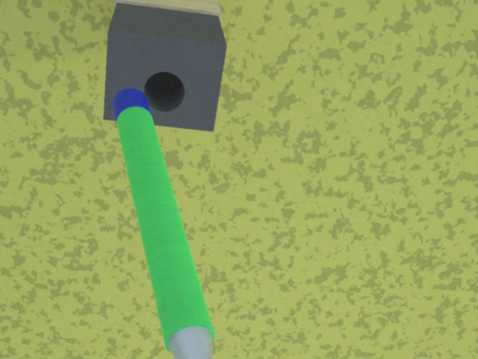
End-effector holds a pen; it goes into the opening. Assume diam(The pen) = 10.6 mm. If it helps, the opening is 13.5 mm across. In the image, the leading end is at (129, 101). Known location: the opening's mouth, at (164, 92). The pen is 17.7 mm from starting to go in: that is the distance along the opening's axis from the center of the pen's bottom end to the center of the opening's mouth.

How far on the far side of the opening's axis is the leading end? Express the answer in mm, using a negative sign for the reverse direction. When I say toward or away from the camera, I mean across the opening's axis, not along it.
-2
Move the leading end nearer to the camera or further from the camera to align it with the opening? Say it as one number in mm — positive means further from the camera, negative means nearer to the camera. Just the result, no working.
2
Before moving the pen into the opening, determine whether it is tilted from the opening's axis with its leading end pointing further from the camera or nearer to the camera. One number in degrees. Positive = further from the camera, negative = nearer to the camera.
-12
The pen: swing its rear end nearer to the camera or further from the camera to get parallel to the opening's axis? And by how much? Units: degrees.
12° nearer
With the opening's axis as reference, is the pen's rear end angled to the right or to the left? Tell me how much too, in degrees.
12° right
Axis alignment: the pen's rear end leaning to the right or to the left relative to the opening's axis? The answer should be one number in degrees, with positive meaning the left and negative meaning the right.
-12
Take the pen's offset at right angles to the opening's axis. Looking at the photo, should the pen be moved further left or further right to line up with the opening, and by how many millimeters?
Further right, 11 mm
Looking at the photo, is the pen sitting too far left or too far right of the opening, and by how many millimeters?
Too far left, 11 mm
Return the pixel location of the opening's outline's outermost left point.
(143, 89)
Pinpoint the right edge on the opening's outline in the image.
(184, 94)
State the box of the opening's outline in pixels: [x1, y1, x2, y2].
[143, 71, 184, 111]
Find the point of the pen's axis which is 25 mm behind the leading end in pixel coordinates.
(141, 151)
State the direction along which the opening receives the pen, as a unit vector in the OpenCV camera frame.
[-0.04, -0.56, 0.83]
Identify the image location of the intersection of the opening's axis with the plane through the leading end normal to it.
(163, 111)
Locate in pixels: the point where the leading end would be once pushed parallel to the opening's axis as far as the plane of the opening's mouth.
(132, 83)
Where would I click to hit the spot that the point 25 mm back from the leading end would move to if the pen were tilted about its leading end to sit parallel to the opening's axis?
(124, 134)
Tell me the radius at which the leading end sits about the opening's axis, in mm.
11
